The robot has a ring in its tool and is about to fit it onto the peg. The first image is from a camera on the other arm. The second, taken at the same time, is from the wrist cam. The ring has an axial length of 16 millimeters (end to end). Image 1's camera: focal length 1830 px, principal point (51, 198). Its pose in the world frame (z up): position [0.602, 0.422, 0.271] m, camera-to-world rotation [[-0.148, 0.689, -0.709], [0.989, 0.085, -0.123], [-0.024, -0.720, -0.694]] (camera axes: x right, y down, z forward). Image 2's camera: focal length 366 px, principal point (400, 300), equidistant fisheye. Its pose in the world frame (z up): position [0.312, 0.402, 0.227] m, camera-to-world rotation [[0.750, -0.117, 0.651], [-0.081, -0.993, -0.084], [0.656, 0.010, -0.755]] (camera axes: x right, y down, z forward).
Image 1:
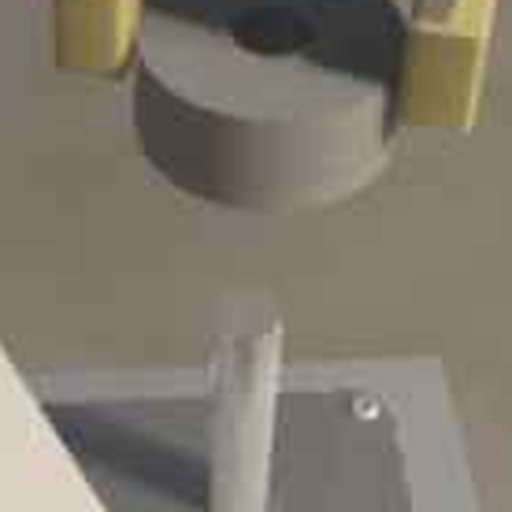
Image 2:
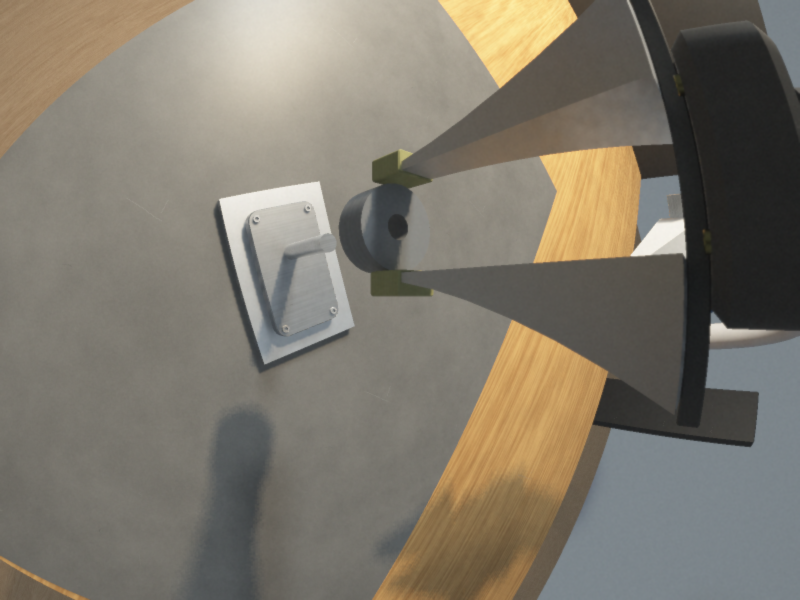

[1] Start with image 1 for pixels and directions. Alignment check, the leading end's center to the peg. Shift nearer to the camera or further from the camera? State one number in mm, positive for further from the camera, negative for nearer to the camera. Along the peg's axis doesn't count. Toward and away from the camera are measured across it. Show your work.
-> Image 1: leading end at (263, 122), peg at (249, 312)
Image 2: leading end at (373, 232), peg at (328, 242)
Let g be the gap along the axis, d the offset away from image 1's camera, and s the offset to the right in image 1
s ≈ 0.0 mm
In image 1 it looks 26.5 mm out along the axis: 0.68 g + 0.74 d = 26.5
In image 2 it looks 20.3 mm out along the axis: 0.51 g - 0.85 d + 0.13 s = 20.3
Solving: g = 39.3 mm, d = -0.3 mm
Answer: 0.3
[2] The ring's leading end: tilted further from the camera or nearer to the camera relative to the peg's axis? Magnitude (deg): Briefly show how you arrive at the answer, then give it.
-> Leading end at (263, 122)
10 mm back along its center line: (268, 67)
If it were straight, that would be at (268, 67)
The difference has a component of 0.0 px further from the camera
At about 4.72 px/mm, that's 0.0 / 4.72 = 0.0 mm
Its rear end leans asin(0.0 / 10) = 0° that way
Answer: 0°
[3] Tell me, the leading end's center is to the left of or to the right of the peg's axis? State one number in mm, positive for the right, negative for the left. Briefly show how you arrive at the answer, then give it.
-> Leading end at (263, 122), peg at (249, 312)
Gap along the axis ≈ 39.4 mm
Pushed straight on, it lands at (249, 313)
Its miss has a component of 0.2 px to the left
Scale that way ≈ 6.51 px/mm
Offset = 0.2 / 6.51 = 0.0 mm
Answer: 0.0
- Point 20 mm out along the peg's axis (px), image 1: (256, 220)
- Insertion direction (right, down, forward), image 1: [0.02, 0.72, 0.69]
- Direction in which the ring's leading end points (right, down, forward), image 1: [0.02, 0.72, 0.69]
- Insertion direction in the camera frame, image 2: [-0.66, -0.01, 0.75]
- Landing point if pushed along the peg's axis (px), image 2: (328, 242)
